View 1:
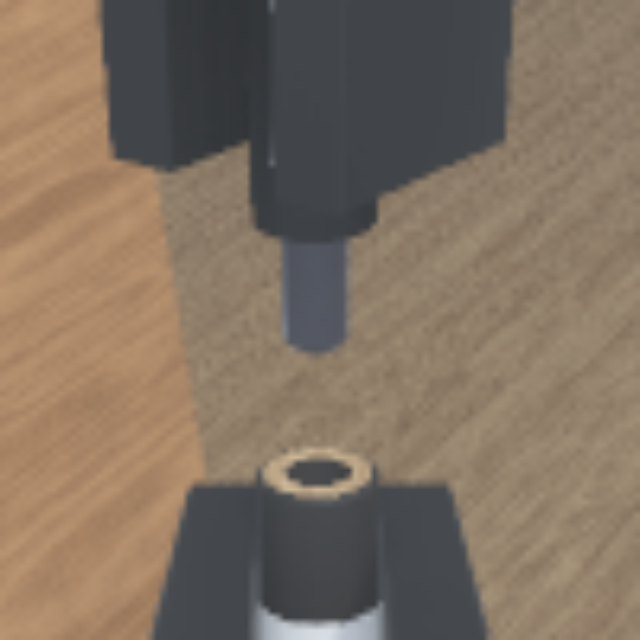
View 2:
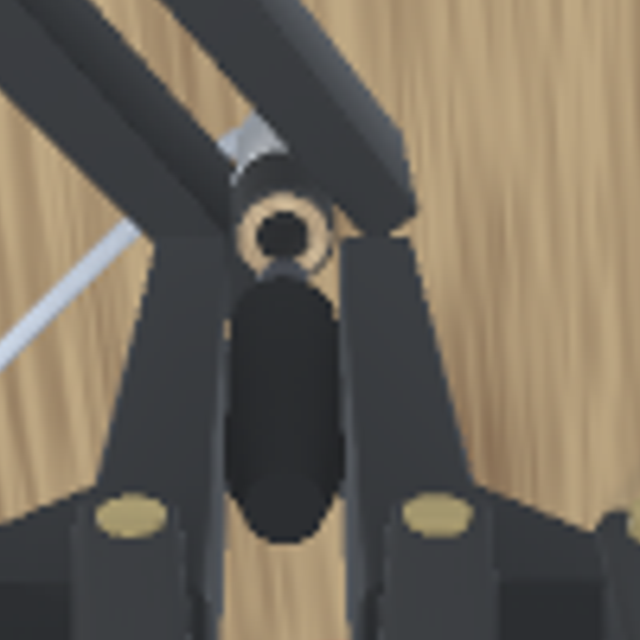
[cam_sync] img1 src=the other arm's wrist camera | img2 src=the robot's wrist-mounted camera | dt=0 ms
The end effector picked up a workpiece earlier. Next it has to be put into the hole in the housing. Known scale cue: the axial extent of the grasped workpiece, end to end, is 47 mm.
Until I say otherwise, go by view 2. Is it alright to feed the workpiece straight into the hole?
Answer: Yes. It's lined up and straight, so guide it straight in.
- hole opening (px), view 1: (317, 472)
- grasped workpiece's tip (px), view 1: (316, 345)
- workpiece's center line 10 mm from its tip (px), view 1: (314, 232)
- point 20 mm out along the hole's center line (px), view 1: (314, 253)
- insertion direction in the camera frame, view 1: [0.01, 0.90, 0.43]
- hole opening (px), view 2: (283, 237)
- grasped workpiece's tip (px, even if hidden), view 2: (283, 281)
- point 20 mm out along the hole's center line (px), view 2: (284, 314)
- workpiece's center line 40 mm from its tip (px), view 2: (284, 467)
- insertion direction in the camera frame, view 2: [-0.02, -0.38, 0.93]
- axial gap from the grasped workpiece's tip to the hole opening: 11.8 mm
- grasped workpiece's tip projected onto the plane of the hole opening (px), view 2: (283, 237)
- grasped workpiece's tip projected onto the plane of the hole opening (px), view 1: (317, 472)
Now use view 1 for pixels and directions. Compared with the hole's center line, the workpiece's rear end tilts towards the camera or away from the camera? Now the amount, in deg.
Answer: 0 degrees
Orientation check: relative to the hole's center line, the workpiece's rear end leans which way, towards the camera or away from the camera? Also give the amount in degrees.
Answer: 0 degrees
